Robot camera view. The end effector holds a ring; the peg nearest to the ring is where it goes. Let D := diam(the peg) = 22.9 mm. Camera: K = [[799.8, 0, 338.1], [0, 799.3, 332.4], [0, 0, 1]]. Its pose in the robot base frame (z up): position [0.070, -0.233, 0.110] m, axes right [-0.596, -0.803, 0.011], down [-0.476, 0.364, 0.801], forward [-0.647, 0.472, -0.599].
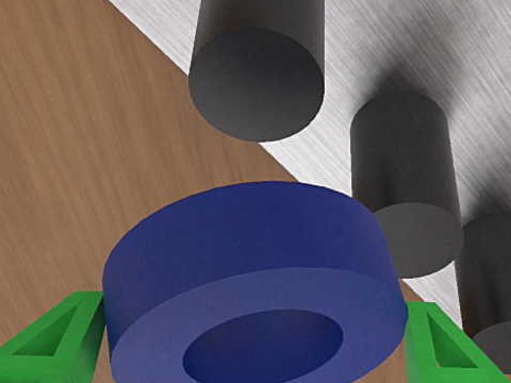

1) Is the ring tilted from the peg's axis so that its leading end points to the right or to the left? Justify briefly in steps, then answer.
Leading end at (248, 272)
10 mm back along its center line: (259, 328)
If it were straight, that would be at (244, 324)
The difference has a component of 15.5 px to the right
At about 6.86 px/mm, that's 15.5 / 6.86 = 2.3 mm
Its rear end leans asin(2.3 / 10) = 13° that way, so its leading end points to the left
=> Left

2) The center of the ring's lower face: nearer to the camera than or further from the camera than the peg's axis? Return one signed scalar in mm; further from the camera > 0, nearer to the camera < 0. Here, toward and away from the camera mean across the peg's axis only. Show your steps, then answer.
Leading end at (248, 272), peg at (256, 88)
Gap along the axis ≈ 32.6 mm
Pushed straight on, it lands at (258, 134)
Its miss has a component of 44.7 px further from the camera
Scale that way ≈ 4.71 px/mm
Offset = 44.7 / 4.71 = 9.5 mm
=> 9.5

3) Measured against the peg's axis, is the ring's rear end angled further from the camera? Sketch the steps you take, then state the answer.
If it were straight, the ring would be seen about 49° from end-on
It's seen about 57° from end-on
Its rear end leans 57 - 49 = 8° further from the camera, so its leading end points nearer to the camera
=> Yes

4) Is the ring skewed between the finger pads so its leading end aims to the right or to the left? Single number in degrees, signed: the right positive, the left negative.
-13

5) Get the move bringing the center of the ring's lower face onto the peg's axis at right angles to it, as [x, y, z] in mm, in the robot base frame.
[7.4, -6.0, 0.0]

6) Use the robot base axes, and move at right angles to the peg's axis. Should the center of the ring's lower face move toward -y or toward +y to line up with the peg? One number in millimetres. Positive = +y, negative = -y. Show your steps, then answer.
Move to the right ≈ -0.9 mm, along [-0.70, -0.71, 0.00]
Move further from the camera ≈ -9.5 mm, along [-0.71, 0.70, 0.00]
y: -0.9 × -0.71 + -9.5 × 0.7 = -6.0 mm
=> -6.0

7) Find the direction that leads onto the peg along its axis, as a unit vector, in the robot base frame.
[0.00, 0.00, -1.00]

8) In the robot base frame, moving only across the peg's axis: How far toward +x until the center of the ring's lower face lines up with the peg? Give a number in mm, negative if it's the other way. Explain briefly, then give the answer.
Move to the right ≈ -0.9 mm, along [-0.70, -0.71, 0.00]
Move further from the camera ≈ -9.5 mm, along [-0.71, 0.70, 0.00]
x: -0.9 × -0.7 + -9.5 × -0.71 = 7.4 mm
=> 7.4

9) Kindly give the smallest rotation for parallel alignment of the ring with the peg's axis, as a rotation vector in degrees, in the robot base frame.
[-5, 14, 0]

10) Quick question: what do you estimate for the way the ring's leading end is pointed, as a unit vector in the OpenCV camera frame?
[-0.22, -0.86, 0.46]

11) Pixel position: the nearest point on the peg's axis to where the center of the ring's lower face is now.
(245, 228)
